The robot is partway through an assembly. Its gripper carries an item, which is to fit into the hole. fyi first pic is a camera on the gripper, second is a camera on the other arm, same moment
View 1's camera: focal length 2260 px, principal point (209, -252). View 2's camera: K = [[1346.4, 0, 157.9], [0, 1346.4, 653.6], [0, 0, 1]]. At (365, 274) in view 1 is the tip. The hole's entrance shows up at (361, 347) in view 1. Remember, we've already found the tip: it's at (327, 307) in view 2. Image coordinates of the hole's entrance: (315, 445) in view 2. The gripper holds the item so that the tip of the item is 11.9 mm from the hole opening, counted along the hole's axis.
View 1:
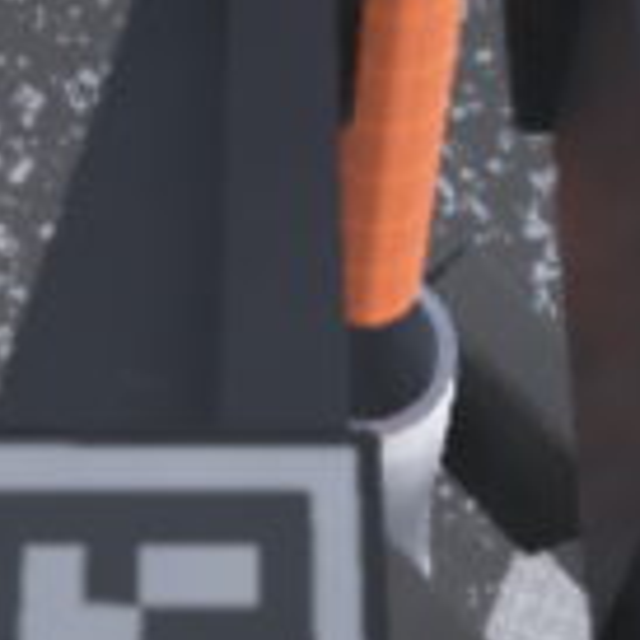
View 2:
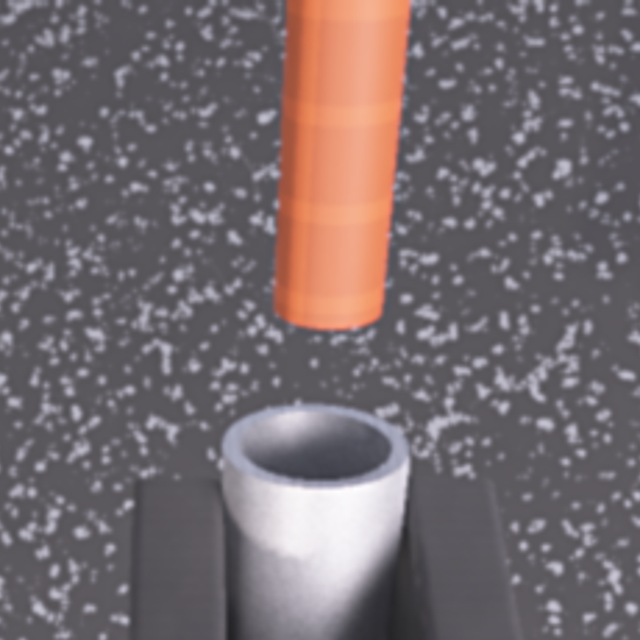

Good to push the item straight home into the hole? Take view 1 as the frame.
Yes. It's lined up and straight, so guide it straight in.
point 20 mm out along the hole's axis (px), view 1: (373, 232)
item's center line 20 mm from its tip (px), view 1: (379, 145)
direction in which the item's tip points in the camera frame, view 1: [0.00, 0.64, 0.77]
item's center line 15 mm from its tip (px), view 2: (340, 110)
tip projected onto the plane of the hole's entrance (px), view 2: (318, 441)
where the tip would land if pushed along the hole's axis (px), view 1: (358, 340)
